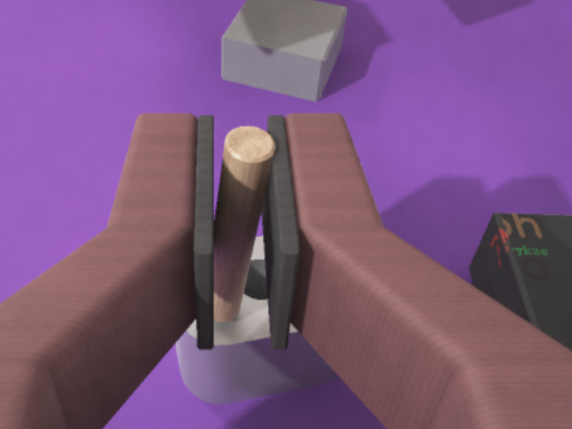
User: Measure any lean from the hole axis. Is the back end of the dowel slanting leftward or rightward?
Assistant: It slants rightward.
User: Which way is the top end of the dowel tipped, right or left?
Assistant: It's tipped right.
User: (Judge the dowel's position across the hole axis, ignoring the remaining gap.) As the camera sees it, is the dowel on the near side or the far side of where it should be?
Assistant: the near side
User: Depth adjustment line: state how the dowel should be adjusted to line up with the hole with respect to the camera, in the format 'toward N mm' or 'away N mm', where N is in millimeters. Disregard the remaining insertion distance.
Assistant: away 8.1 mm
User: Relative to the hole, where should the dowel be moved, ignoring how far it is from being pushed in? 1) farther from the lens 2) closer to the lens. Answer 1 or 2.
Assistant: 1
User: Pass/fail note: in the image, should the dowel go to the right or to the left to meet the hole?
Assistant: To the right
